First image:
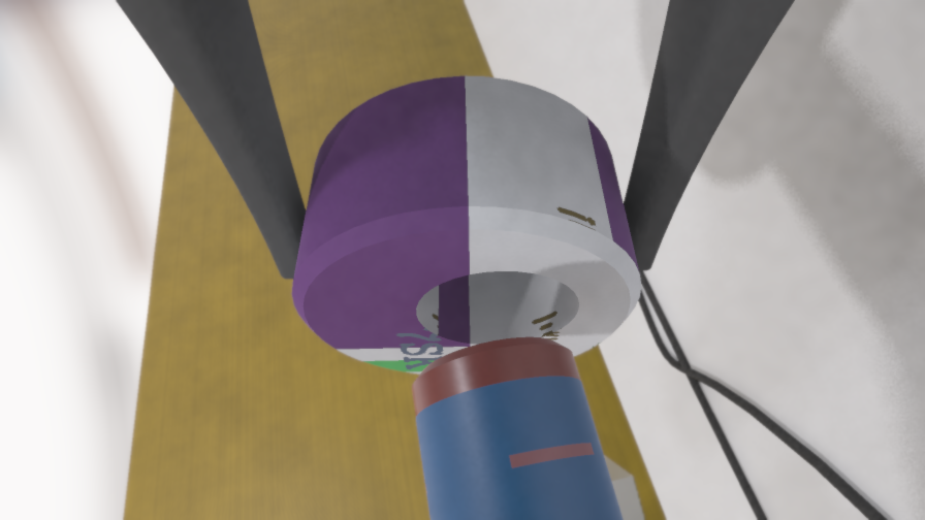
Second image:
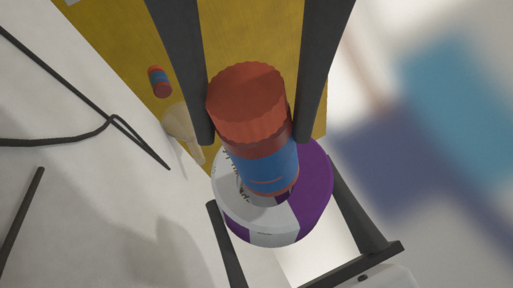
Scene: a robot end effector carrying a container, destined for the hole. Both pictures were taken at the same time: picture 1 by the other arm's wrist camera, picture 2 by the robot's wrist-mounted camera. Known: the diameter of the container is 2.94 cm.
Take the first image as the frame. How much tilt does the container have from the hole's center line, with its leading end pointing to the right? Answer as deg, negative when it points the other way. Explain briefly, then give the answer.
Leading end at [490, 363]
20 mm back along its center line: [516, 480]
If it were straight, that would be at [496, 482]
The difference has a component of 20.6 px to the right
At about 6.17 px/mm, that's 20.6 / 6.17 = 3.3 mm
Its back end leans asin(3.3 / 20) = 9° that way, so its leading end points to the left
=> -9
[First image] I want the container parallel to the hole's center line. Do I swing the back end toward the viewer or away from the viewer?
toward
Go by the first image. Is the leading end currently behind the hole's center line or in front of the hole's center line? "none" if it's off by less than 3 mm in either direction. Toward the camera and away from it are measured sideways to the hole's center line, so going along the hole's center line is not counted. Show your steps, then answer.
The first image: leading end at [490, 363], hole at [497, 312]
The second image: leading end at [270, 171], hole at [265, 179]
Let g be the gap along the axis, d the offset away from the first image's camera, and s the offset to the right in the first image
s ≈ -1.8 mm
In the first image it looks 9.1 mm out along the axis: 0.9 g + 0.44 d = 9.1
In the second image it looks 4.3 mm out along the axis: 0.44 g + 0.78 d - 0.45 s = 4.3
Solving: g = 10.9 mm, d = -1.7 mm
=> none
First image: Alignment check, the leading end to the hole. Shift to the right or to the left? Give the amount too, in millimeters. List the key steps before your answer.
Leading end at [490, 363], hole at [497, 312]
Gap along the axis ≈ 11.1 mm
Pushed straight in, it lands at [487, 309]
Its miss has a component of 9.1 px to the left
Scale that way ≈ 5.15 px/mm
Offset = 9.1 / 5.15 = 1.8 mm
=> 1.8 mm right
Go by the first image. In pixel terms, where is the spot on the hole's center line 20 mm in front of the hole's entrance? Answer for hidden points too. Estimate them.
[503, 415]
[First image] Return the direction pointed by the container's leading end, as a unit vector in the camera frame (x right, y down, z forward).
[-0.19, -0.87, 0.46]
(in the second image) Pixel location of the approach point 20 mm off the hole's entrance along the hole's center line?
[266, 161]
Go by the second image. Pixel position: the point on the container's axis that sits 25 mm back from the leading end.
[261, 145]
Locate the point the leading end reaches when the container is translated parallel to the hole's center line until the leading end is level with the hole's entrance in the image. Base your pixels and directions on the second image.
[269, 181]
